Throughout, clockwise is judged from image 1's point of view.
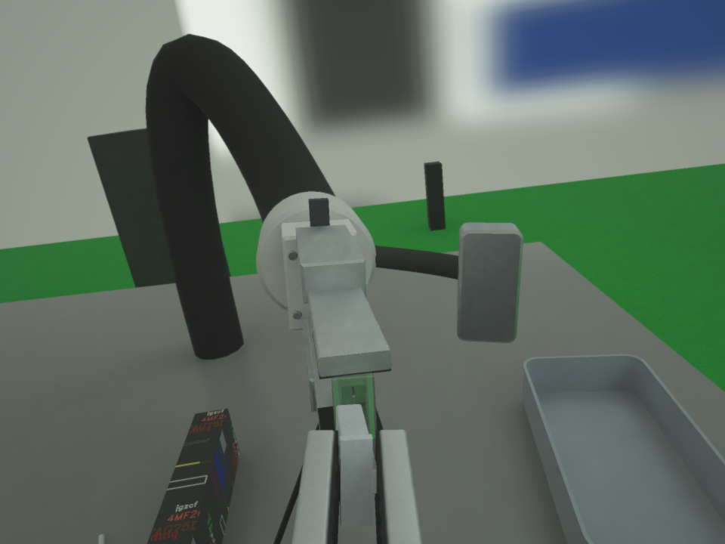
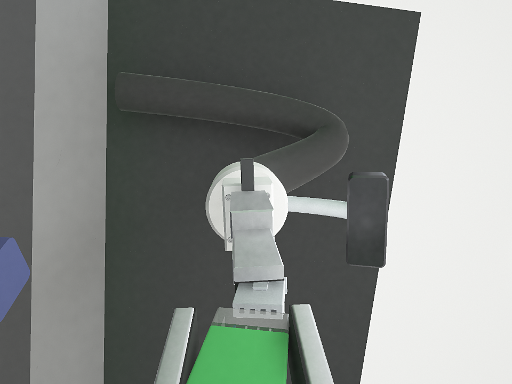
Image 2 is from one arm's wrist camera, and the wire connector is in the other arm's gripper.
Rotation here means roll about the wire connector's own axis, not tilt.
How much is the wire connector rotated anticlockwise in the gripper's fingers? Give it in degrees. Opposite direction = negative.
0
